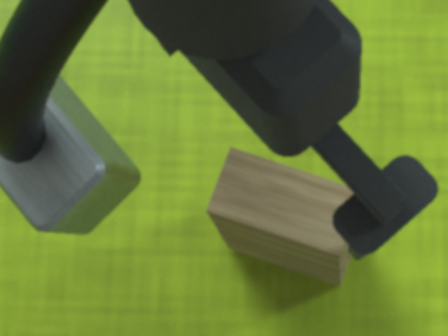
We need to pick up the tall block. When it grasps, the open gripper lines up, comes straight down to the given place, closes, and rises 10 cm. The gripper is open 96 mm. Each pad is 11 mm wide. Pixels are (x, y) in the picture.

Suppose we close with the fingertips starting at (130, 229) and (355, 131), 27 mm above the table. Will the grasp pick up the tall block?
No.
